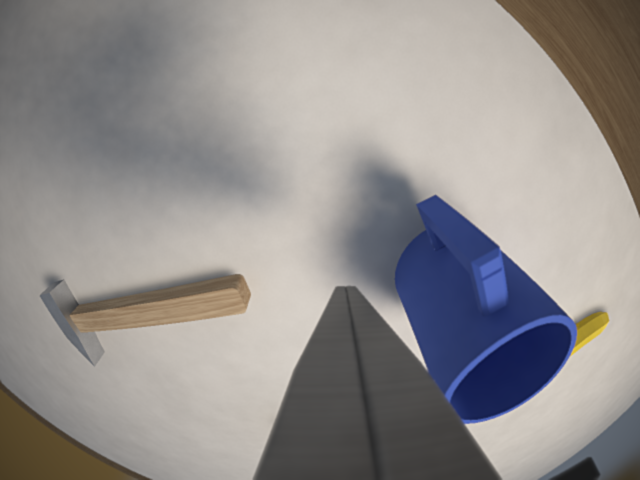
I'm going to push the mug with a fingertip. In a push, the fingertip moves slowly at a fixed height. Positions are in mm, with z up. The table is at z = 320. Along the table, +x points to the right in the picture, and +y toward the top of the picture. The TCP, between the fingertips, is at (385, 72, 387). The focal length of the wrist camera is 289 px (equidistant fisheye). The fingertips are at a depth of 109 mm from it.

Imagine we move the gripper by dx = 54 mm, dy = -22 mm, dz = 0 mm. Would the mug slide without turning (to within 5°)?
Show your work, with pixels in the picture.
The push goes from (345, 291) to (458, 325).
In the picture, it goes mostly right.
The center of mass is at (468, 300). Projected to the push's height, it's at (488, 329).
The push's line passes through the center of mass.
Pushing right, through the center of mass, slides it with almost no turn.
Answer: Yes.

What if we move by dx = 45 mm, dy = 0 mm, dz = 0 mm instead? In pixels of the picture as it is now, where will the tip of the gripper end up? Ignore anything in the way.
(453, 287)

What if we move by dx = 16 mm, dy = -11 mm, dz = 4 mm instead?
(385, 319)
